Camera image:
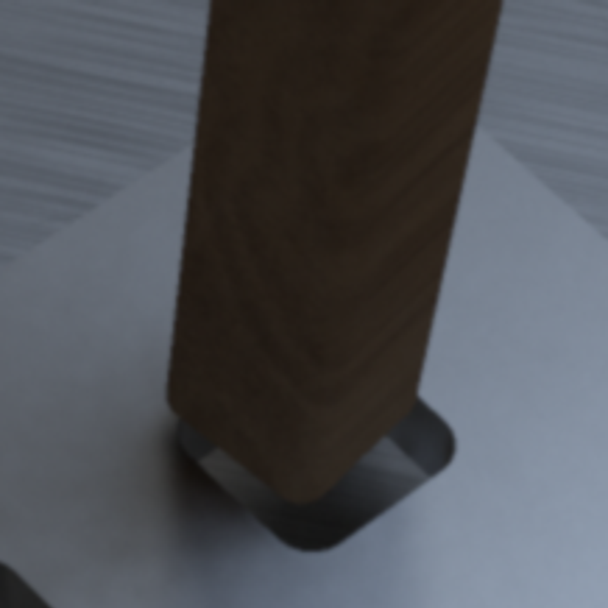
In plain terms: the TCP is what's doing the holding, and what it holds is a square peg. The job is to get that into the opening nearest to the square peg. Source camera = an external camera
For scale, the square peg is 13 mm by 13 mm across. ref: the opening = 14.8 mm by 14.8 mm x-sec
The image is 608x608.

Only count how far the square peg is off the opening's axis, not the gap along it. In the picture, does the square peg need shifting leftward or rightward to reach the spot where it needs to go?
It needs shifting rightward.
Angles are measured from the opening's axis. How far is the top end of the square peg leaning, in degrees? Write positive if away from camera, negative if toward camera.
-2.9°
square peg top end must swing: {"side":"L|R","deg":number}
{"side":"L","deg":3.5}
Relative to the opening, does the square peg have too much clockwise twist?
No.
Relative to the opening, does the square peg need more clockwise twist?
Yes.
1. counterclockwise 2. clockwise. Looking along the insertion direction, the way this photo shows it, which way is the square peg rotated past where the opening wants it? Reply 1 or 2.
1
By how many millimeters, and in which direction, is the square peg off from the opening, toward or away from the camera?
1.8 mm away from the camera
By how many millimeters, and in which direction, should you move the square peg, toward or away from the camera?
1.8 mm toward the camera
